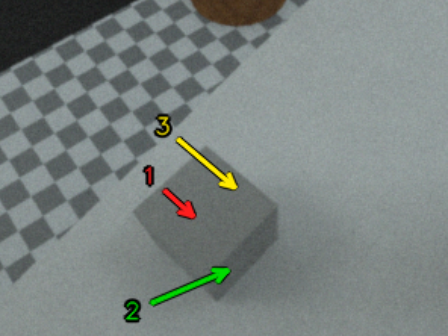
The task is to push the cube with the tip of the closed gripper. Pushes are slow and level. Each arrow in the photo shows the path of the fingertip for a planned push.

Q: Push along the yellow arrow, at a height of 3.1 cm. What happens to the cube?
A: It slides, and turns clockwise by about 30° (seen from above).
